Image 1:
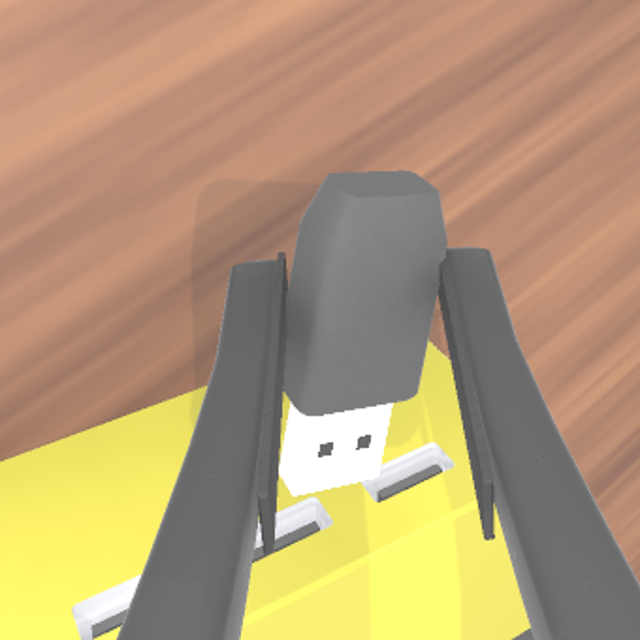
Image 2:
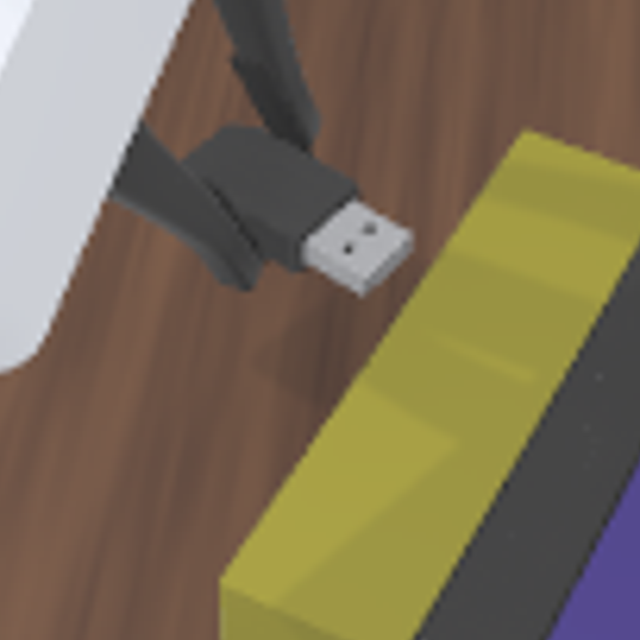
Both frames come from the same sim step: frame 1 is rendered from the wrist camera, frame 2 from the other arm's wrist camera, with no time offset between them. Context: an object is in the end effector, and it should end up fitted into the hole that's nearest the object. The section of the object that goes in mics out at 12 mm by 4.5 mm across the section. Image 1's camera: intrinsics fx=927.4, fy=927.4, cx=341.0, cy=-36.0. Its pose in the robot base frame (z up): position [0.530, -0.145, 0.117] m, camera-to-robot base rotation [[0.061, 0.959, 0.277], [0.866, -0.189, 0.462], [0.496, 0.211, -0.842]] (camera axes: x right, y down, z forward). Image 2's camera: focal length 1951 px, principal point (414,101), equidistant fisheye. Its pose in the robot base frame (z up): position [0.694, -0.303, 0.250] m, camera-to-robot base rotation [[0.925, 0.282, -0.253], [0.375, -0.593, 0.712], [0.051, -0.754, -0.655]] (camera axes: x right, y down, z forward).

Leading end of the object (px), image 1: (328,475)
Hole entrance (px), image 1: (280,530)
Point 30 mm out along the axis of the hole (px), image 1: (274,319)
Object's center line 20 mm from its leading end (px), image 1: (356,325)
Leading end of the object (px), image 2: (388,265)
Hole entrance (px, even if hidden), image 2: (418,319)
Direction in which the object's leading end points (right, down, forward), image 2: [0.79, 0.43, -0.44]
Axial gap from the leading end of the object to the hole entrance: 8.0 mm
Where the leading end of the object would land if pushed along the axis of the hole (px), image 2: (434,283)
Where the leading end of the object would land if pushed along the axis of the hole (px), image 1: (329,528)
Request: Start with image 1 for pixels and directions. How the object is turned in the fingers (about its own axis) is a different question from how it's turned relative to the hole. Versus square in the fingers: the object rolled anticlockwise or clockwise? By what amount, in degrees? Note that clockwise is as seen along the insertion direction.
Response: 28° anticlockwise
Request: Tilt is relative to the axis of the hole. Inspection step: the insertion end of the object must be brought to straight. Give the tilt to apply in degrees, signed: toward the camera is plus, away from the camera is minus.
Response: -6°
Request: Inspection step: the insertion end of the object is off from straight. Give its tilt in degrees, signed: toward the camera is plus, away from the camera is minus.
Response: 6°
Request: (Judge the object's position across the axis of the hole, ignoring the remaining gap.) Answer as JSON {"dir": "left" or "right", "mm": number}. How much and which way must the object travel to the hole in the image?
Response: {"dir": "left", "mm": 6.1}
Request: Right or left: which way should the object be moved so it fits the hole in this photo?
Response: left
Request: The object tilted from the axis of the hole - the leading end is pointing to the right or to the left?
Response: Left
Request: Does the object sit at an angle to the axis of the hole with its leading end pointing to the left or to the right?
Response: Left
